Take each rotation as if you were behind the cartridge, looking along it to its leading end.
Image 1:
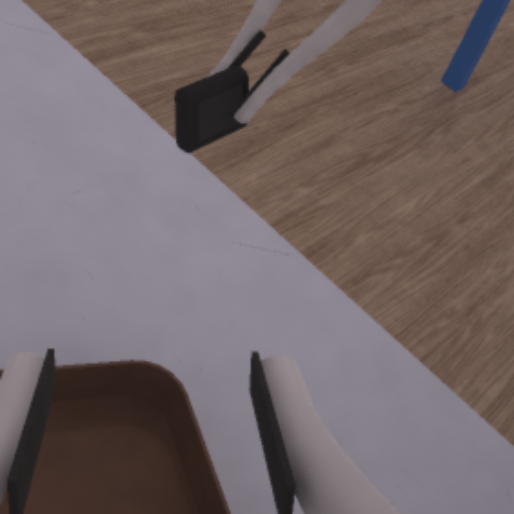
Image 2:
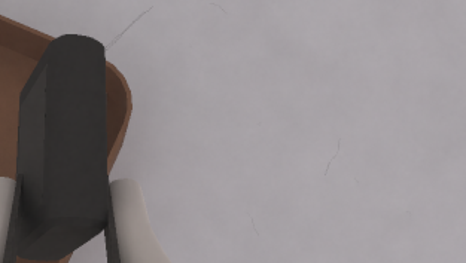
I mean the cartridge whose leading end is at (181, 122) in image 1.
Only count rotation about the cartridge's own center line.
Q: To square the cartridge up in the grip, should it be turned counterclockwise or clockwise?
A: counterclockwise
